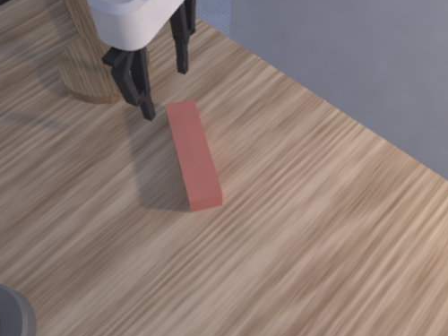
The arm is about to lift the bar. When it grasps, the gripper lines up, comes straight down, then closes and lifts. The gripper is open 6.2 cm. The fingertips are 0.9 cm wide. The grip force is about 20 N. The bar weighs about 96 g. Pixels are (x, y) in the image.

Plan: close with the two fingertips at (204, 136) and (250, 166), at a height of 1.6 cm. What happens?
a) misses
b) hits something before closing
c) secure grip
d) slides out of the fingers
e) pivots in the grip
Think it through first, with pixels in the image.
Way in: a finger hits the bar at (200, 134).
Answer: b
